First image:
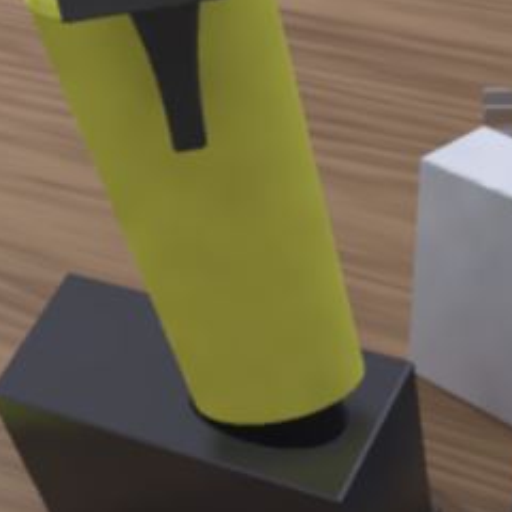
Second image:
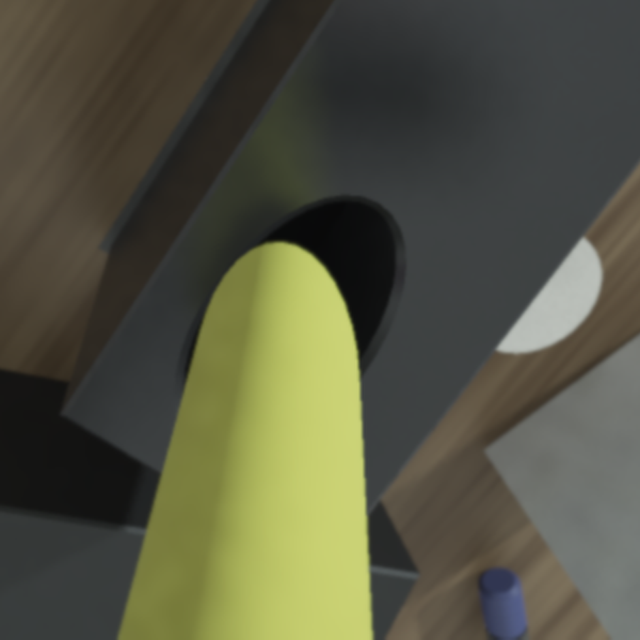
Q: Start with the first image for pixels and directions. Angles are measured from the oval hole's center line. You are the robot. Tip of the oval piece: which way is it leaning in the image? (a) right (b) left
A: a
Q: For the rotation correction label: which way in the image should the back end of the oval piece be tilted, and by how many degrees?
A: Right, 3°
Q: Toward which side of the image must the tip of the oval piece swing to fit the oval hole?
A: Left
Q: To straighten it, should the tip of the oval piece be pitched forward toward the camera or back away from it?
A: The tip should be pitched forward toward the camera.
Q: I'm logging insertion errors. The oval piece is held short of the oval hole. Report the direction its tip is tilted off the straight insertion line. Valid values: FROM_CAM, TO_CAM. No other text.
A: FROM_CAM
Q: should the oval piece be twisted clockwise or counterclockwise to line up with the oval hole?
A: clockwise
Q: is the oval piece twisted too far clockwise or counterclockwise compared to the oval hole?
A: counterclockwise
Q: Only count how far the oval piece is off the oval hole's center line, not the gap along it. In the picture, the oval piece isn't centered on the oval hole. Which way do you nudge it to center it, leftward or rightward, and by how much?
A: Leftward, 3.7 mm
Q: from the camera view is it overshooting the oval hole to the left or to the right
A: to the right
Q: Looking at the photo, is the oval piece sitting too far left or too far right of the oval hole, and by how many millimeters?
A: Too far right, 3.7 mm
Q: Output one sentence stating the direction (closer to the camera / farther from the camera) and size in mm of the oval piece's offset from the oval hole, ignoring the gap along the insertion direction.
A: The oval piece is 1.9 mm closer to the camera.
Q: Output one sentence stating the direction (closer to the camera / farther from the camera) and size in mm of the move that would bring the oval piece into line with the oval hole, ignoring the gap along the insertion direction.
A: Move it 1.9 mm farther from the camera.
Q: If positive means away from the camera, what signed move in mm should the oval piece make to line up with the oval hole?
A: +1.9 mm
